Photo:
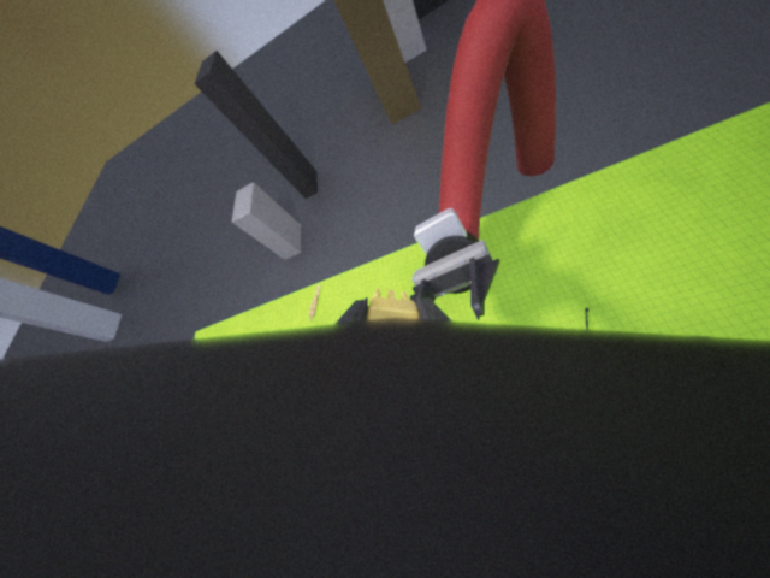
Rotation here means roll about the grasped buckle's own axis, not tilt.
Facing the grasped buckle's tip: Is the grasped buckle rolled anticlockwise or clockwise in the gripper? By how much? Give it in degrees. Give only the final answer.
8.4° anticlockwise

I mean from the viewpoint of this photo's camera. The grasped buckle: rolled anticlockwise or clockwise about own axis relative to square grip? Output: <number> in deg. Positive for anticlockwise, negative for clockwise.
-8.4
